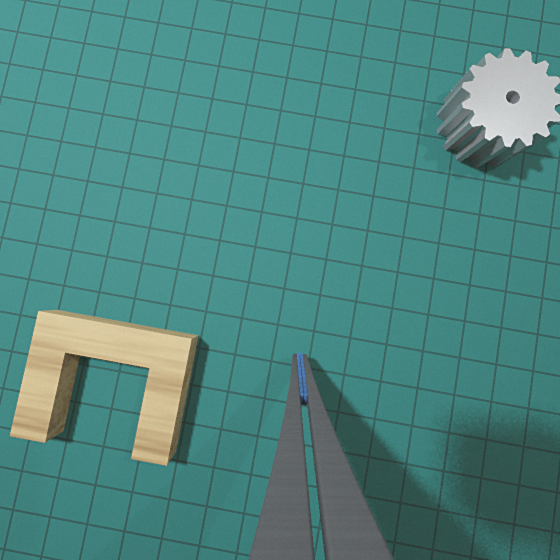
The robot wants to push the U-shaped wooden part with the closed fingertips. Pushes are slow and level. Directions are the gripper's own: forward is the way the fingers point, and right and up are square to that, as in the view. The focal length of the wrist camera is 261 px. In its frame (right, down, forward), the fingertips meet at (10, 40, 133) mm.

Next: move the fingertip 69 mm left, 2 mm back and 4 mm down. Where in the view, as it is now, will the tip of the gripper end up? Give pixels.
(165, 363)

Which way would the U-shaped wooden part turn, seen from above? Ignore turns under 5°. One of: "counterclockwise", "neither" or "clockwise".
neither
